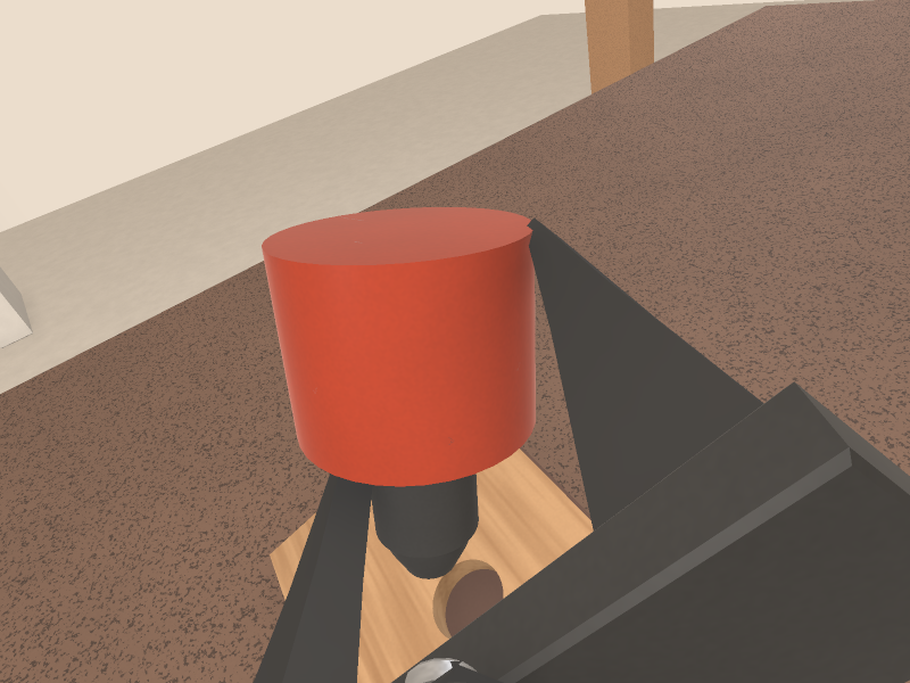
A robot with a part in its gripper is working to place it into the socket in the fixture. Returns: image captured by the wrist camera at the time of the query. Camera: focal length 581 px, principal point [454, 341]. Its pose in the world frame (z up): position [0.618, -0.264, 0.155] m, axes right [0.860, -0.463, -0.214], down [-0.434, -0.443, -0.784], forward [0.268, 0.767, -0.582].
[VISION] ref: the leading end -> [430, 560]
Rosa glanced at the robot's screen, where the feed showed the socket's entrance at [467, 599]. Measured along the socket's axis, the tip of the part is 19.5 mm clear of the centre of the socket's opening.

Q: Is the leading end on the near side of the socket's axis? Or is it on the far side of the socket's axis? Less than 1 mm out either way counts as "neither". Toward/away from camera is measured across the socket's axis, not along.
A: neither
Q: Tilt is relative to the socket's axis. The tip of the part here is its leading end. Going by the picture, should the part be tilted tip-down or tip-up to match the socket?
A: tip-up
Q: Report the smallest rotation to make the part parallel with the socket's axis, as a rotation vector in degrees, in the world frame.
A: [9, -32, 3]
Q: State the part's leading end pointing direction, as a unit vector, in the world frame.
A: [-0.25, -0.15, -0.96]
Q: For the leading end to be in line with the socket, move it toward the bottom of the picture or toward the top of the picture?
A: down
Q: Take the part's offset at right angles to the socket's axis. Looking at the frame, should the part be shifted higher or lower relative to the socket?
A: Lower
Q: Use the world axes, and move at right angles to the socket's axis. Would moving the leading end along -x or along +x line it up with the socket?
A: -x
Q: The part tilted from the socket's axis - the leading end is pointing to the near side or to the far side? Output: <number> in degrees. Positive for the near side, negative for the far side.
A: -2
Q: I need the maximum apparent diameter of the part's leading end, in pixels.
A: 51
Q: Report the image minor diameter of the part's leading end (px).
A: 36
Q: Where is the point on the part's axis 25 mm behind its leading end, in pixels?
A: [421, 464]
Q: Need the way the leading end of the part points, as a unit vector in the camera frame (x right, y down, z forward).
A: [0.06, 0.93, 0.38]
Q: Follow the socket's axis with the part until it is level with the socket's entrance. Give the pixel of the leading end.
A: [470, 589]
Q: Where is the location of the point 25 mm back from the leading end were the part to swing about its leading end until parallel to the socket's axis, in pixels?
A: [367, 512]
